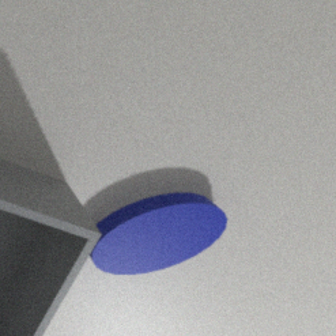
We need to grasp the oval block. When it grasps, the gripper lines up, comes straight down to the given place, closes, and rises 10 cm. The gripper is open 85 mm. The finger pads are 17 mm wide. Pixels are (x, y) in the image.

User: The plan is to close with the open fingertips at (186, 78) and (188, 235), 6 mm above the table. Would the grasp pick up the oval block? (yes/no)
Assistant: no
